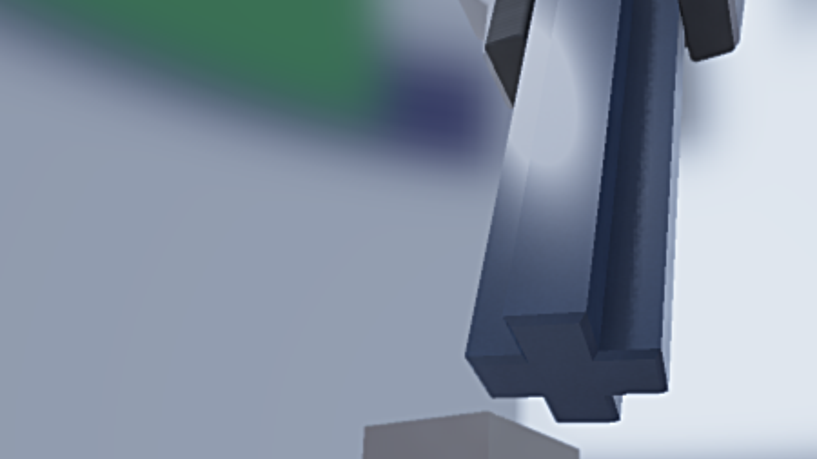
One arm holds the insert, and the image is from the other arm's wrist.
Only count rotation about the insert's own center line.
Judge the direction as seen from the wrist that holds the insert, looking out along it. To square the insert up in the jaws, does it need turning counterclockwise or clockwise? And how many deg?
clockwise, 8°
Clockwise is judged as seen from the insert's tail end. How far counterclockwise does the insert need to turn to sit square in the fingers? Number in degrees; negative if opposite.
-8
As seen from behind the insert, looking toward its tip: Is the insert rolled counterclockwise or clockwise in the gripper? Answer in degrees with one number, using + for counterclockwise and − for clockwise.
8
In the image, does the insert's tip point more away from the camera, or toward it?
toward
